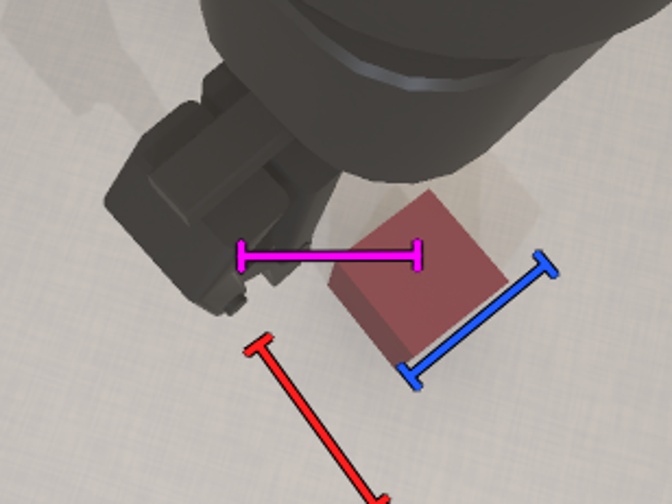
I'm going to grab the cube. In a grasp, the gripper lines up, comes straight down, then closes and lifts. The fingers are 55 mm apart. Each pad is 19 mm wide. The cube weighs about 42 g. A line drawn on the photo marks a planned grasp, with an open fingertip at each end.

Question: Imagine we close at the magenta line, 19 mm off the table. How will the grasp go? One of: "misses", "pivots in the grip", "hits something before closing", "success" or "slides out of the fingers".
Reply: hits something before closing
